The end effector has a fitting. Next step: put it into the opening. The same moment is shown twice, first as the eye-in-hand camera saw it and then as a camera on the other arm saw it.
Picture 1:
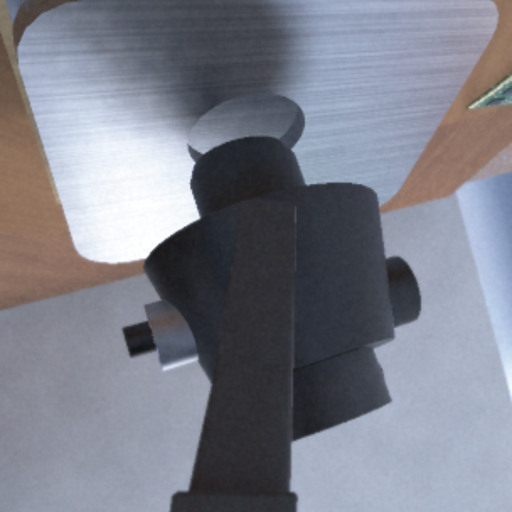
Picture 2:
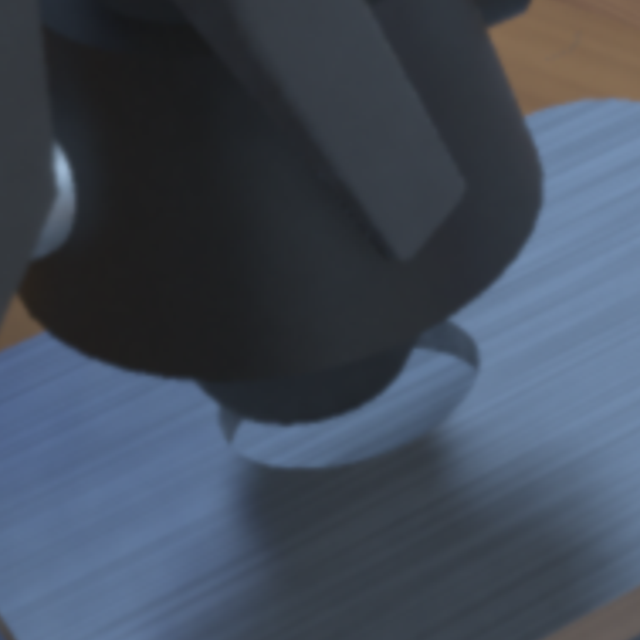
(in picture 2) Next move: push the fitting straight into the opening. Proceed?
Not yet. Swing the fitting's back end 4° left and 8° away from the camera, pivoting on its tip. Move the fitting 3.7 mm right and 1.8 mm away from the camera. Then push it straight in.
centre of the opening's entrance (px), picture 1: (248, 136)
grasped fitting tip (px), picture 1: (240, 161)
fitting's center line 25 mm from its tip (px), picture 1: (271, 253)
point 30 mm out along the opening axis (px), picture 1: (286, 236)
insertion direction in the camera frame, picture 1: [-0.37, -0.87, 0.32]
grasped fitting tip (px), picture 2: (306, 355)
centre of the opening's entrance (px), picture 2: (349, 385)
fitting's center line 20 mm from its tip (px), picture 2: (280, 214)
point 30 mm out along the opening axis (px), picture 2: (288, 162)
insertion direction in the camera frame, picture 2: [0.16, 0.89, 0.43]
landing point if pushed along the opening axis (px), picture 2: (320, 402)
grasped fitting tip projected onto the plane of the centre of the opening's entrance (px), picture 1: (232, 139)
